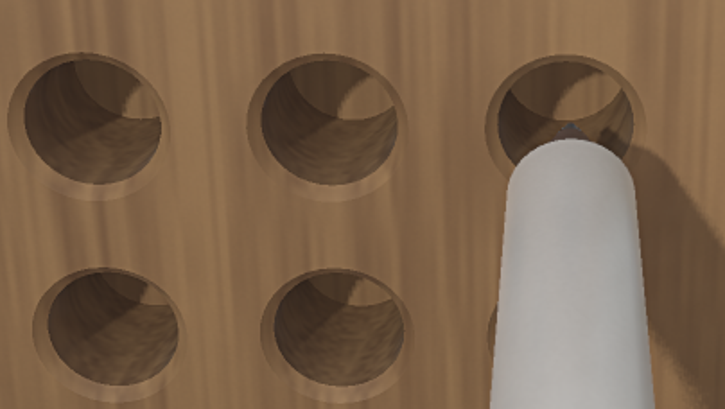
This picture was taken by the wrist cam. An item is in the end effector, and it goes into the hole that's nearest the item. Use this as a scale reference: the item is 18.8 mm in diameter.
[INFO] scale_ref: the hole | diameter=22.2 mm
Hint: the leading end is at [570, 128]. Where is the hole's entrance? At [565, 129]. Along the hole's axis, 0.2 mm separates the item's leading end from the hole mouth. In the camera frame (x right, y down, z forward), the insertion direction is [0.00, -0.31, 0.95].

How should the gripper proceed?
It's lined up and straight, so guide it straight in.
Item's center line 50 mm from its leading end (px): [571, 290]
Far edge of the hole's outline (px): [566, 191]
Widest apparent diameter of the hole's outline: 137 px
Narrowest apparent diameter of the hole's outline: 125 px
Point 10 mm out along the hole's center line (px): [565, 156]
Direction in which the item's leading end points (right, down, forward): [0.00, -0.31, 0.95]
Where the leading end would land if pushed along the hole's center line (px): [570, 127]
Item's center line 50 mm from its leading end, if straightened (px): [572, 288]
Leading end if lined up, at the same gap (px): [565, 130]
